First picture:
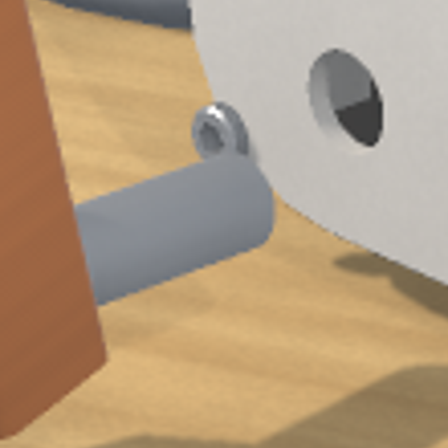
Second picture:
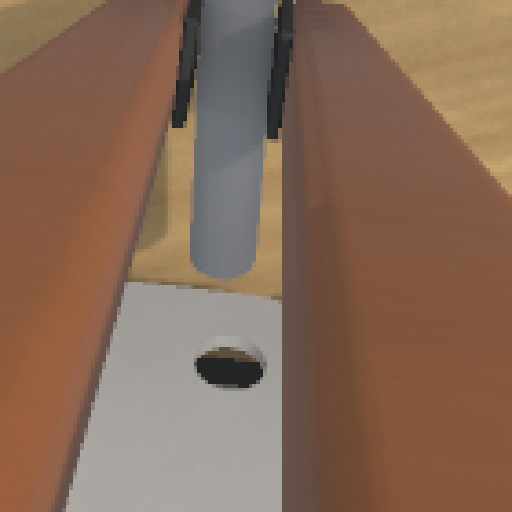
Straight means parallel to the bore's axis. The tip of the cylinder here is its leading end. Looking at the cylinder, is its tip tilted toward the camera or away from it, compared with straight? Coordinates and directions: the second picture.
away

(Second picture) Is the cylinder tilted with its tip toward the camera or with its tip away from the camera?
It's tilted 2.8° with its tip away from the camera.

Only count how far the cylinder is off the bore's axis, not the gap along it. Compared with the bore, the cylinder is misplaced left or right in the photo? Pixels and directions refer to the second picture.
Left

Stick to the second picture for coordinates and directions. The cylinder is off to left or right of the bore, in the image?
Left

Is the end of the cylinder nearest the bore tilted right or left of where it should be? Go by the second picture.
right

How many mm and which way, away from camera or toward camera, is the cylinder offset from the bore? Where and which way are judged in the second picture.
4 mm away from the camera.
